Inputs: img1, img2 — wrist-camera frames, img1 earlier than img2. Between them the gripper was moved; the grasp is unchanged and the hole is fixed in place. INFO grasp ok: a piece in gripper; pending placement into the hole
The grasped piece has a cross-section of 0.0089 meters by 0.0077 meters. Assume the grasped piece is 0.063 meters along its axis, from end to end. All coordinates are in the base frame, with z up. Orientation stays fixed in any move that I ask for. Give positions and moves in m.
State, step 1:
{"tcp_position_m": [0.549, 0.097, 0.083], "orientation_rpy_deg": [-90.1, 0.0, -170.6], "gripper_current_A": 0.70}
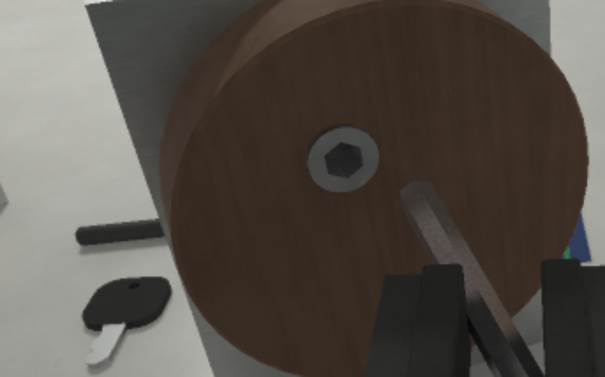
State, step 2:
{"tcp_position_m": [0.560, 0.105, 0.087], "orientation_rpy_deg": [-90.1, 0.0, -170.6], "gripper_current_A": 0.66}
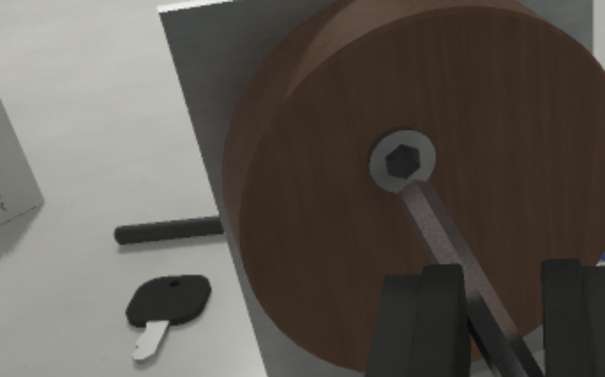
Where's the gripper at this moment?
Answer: [0.560, 0.105, 0.087]
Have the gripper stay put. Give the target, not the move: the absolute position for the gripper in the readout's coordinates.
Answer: [0.560, 0.105, 0.087]
